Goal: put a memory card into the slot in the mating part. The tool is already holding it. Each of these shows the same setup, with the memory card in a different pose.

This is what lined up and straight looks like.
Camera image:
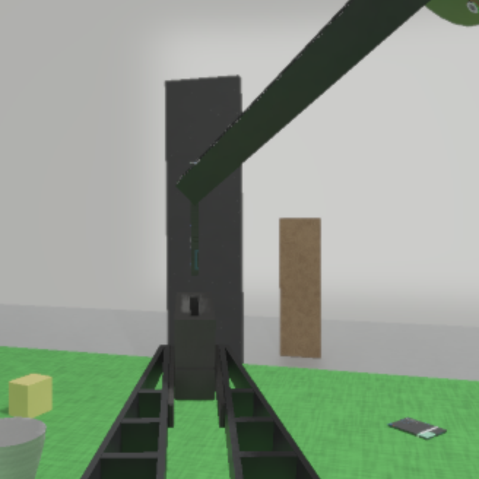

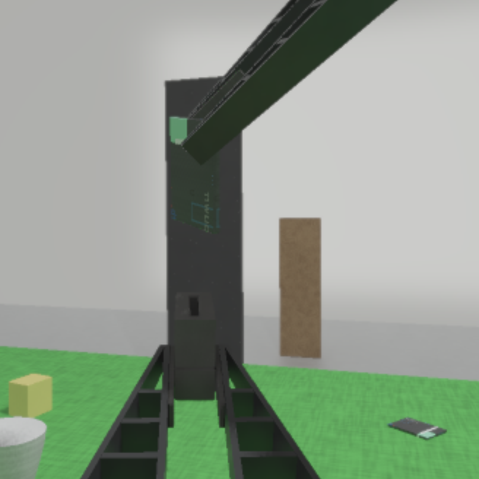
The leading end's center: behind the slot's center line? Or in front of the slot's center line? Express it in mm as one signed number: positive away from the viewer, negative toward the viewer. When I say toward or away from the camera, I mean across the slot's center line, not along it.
0.1

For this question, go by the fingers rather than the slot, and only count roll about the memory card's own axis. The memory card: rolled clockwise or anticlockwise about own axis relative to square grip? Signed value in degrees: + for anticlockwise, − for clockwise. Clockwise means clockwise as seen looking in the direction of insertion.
24

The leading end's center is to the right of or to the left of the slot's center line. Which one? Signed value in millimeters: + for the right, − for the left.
0.0

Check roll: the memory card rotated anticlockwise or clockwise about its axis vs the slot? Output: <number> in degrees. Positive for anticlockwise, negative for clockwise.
31

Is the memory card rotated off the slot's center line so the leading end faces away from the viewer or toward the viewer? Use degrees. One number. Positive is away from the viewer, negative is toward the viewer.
7

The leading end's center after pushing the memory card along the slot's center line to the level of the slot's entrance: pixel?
[194, 304]

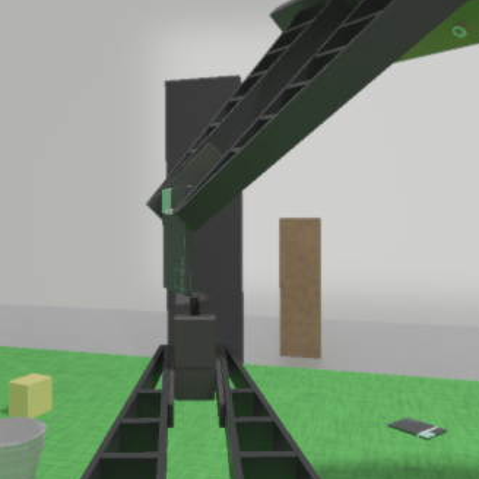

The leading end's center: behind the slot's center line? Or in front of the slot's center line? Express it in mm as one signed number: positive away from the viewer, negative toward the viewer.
0.4

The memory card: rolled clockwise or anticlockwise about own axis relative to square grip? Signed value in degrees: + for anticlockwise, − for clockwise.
0

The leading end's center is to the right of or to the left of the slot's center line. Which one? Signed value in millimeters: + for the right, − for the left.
-5.3

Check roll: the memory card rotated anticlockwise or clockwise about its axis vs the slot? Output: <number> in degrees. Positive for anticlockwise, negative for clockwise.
19

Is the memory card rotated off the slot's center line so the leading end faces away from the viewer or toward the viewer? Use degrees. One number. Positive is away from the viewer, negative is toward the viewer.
-6

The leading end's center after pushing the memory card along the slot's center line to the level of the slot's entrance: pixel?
[177, 304]

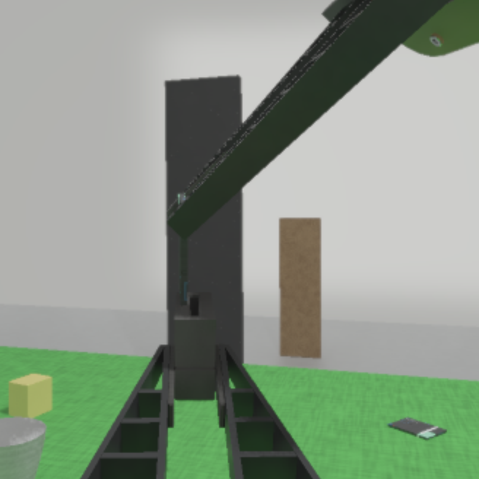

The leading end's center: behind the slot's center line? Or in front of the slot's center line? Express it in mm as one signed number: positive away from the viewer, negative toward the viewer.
10.2

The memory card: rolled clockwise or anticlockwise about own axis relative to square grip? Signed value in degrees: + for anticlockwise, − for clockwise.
0

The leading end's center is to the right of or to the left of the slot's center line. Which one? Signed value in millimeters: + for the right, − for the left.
-3.6

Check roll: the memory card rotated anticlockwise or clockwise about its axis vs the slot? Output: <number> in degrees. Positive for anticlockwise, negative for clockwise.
2

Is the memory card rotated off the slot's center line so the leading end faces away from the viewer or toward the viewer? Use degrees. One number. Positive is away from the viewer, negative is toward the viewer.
2

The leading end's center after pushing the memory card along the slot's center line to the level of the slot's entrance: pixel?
[182, 296]

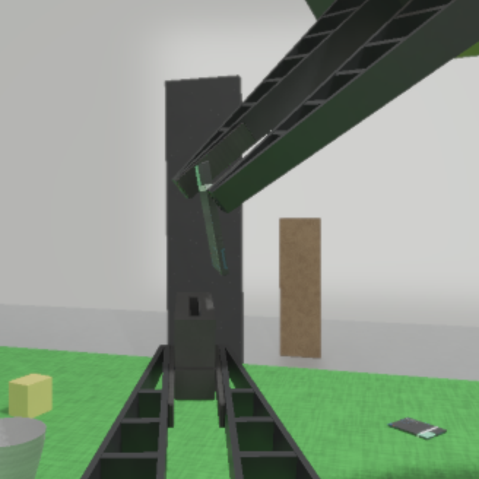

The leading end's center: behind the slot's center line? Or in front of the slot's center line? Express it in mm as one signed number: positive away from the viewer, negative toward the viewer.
-4.2

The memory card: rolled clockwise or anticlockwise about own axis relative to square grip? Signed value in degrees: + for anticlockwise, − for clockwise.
-16

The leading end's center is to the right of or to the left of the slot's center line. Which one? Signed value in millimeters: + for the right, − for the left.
7.9

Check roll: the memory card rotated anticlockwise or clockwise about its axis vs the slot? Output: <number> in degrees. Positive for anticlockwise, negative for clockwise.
4

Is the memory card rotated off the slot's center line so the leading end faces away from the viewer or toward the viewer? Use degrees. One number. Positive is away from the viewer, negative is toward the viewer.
-3

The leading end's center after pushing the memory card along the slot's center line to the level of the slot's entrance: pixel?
[220, 308]
